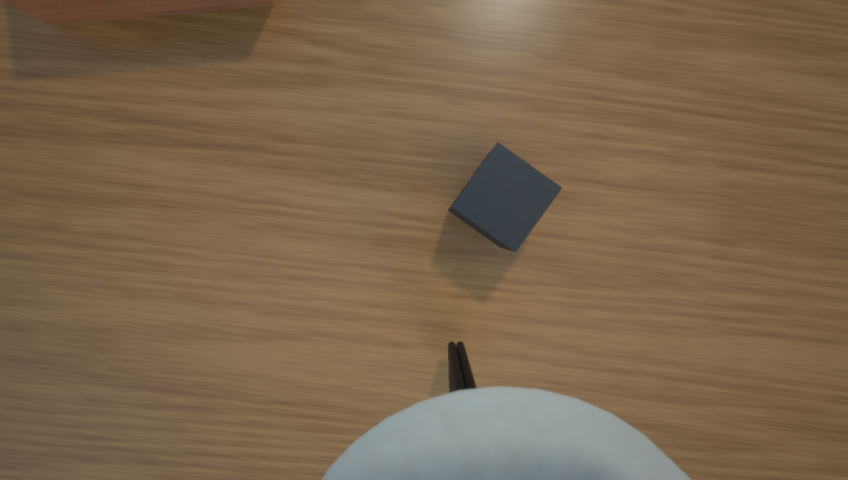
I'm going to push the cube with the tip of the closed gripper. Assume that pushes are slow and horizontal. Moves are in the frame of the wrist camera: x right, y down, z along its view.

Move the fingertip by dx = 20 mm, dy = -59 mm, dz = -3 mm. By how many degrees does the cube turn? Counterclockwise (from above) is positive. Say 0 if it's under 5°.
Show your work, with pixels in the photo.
The push goes from [456, 364] to [503, 227].
In the photo, it goes mostly up.
The center of mass is at [499, 200].
The push's line passes right of the center of mass.
Pushing up, right of the center of mass, turns it counterclockwise.
Answer: 19

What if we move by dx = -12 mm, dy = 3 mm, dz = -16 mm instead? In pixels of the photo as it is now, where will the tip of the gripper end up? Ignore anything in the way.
[429, 386]

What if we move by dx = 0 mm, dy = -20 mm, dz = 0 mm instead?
[456, 318]
